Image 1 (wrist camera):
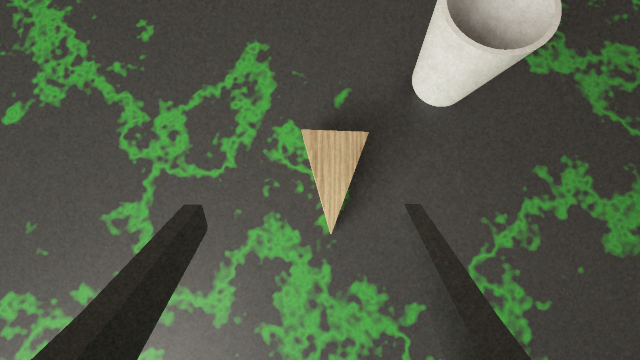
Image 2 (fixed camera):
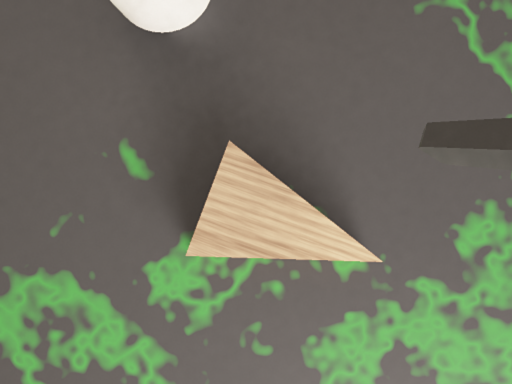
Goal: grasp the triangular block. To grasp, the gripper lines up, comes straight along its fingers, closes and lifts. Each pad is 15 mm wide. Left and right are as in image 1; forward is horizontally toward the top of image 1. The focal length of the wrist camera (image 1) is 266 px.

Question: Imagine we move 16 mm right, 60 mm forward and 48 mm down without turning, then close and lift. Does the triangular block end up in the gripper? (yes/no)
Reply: no
